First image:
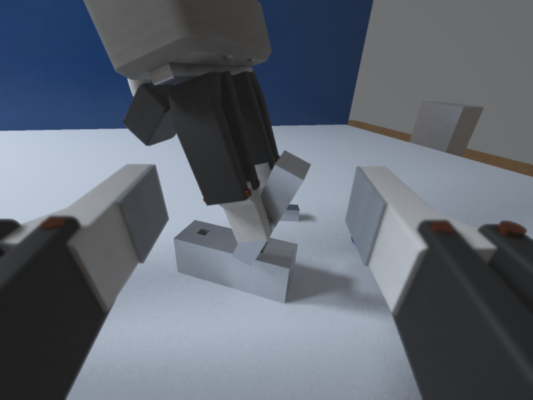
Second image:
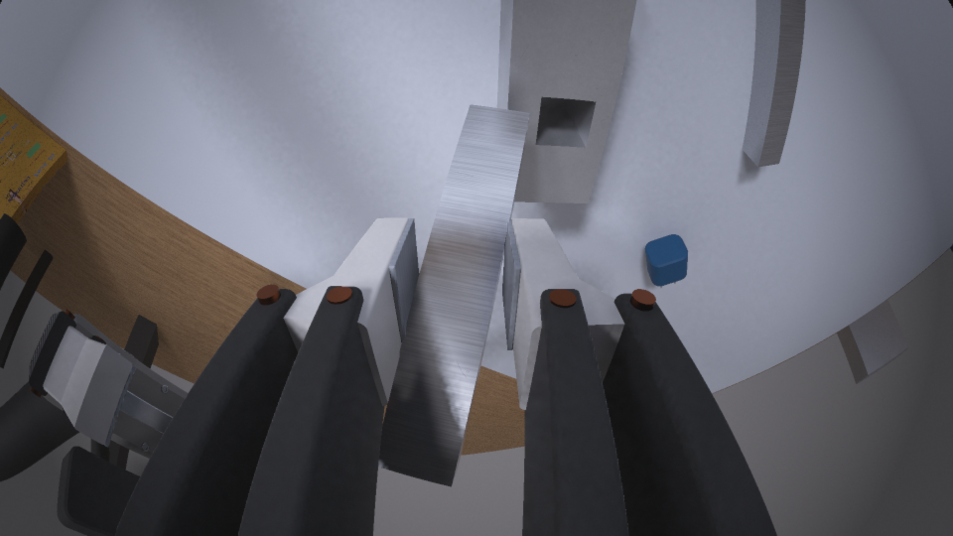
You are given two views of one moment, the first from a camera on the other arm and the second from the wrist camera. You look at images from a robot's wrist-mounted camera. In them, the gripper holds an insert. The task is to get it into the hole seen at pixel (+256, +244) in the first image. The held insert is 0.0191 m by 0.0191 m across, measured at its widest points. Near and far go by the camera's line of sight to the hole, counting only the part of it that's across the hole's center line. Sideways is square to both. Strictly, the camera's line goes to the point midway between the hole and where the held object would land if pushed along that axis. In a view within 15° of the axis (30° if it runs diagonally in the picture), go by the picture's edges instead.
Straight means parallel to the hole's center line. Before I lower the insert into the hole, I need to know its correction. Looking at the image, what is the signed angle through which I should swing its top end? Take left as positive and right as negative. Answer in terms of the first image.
15°
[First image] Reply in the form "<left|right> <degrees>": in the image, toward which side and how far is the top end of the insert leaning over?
right 15
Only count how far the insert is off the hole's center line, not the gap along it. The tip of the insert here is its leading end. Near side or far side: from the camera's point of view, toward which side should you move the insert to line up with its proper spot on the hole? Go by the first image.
Far side
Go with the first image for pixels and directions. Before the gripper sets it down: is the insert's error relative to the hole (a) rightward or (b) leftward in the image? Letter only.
b
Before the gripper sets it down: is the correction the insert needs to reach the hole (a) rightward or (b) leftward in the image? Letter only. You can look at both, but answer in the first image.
a
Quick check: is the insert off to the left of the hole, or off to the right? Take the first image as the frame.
It's off to the left.
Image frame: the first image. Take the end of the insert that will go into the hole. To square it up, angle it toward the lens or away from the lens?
Toward the lens
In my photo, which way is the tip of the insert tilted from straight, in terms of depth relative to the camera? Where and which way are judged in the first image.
Away from the camera
